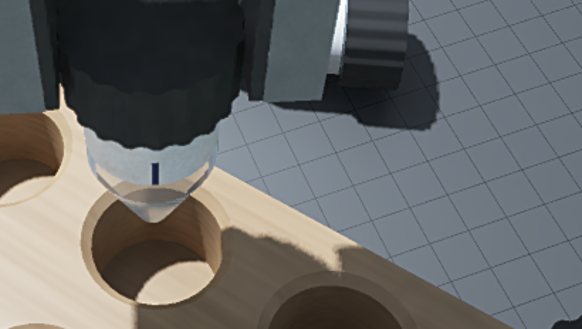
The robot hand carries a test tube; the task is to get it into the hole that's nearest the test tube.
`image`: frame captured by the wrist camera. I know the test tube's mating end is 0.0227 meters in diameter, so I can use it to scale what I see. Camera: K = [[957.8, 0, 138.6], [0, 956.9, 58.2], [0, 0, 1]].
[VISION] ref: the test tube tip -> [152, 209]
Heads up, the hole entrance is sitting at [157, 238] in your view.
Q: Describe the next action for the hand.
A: It's lined up and straight, so guide it straight in.
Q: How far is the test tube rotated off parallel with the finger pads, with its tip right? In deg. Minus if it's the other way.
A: 0.0
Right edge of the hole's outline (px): [223, 237]
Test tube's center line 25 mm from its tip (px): [151, 131]
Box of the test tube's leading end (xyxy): [137, 197, 167, 222]
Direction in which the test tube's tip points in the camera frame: [0.02, 0.65, 0.76]
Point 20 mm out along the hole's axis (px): [156, 182]
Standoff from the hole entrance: 10 mm
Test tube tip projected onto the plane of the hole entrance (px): [153, 236]
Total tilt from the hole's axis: 0.1°
